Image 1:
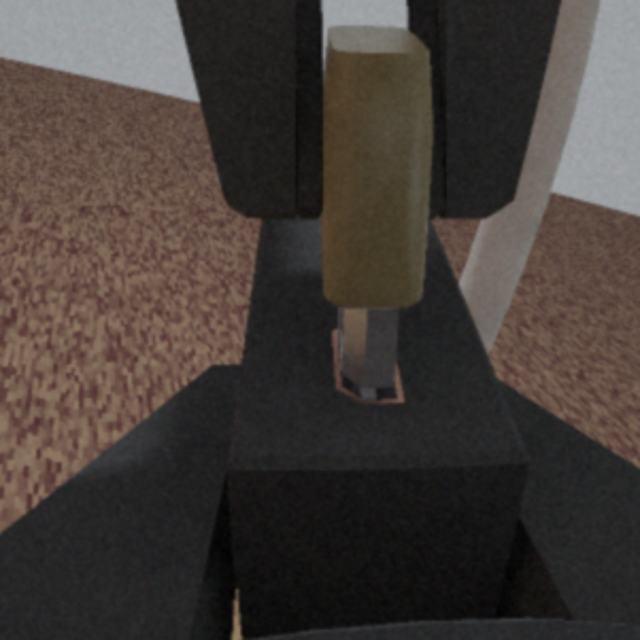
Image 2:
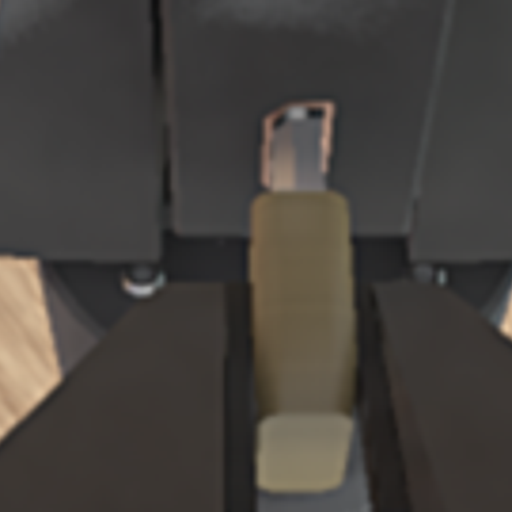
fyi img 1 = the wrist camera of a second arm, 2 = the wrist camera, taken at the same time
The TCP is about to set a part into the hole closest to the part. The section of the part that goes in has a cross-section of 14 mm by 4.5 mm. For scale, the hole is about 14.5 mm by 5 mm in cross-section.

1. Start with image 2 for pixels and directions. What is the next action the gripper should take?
It's lined up and straight, so push it straight in.
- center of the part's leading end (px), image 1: (363, 348)
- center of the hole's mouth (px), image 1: (364, 358)
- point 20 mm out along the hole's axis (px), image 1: (372, 160)
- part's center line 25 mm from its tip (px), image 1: (372, 92)
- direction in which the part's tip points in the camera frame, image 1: [0.00, 0.94, 0.34]
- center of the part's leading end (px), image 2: (293, 161)
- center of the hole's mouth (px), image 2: (295, 152)
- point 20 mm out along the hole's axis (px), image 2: (301, 341)
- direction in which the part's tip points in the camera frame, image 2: [-0.01, -0.74, 0.68]
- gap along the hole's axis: 1 mm
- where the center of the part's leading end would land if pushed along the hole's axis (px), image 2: (293, 152)
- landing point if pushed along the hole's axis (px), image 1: (362, 357)
